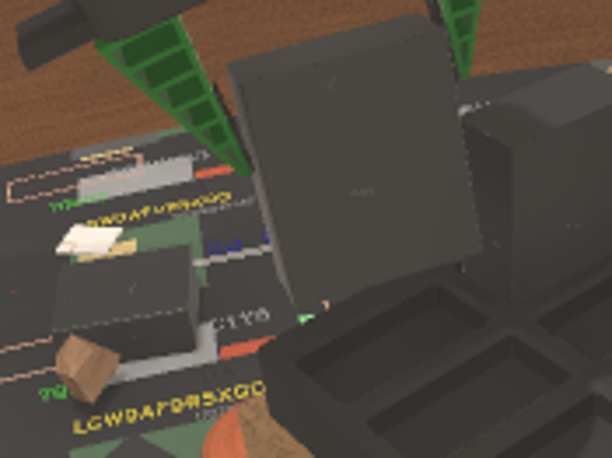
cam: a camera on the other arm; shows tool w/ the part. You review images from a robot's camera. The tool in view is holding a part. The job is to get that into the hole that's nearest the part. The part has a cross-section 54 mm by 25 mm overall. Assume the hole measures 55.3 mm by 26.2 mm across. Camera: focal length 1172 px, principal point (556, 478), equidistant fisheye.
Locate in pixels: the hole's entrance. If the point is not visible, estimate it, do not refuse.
(392, 335)

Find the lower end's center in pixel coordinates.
(378, 263)

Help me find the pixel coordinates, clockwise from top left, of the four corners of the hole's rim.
(291, 357), (436, 278), (492, 315), (344, 401)

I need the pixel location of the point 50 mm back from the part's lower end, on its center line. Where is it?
(343, 95)

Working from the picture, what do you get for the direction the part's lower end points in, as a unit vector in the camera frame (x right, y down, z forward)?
[0.11, 0.78, 0.61]

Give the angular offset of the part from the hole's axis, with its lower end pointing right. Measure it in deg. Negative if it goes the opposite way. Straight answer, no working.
6

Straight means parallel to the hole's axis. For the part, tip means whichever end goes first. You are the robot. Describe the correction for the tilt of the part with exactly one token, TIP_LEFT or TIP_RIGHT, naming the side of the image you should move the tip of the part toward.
TIP_LEFT

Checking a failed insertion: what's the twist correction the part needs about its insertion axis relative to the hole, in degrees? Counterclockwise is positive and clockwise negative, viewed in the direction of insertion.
20°

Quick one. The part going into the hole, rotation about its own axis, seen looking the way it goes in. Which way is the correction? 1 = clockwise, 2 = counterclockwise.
2

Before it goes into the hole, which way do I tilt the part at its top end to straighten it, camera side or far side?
Camera side

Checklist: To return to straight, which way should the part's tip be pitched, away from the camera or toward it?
The tip should be pitched 10° away from the camera.

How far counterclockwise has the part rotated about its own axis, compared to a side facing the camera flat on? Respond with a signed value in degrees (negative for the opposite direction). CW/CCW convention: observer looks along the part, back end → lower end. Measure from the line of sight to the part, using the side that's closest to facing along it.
11

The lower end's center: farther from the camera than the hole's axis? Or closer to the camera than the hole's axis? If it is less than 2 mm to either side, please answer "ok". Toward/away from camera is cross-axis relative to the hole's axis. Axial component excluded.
ok
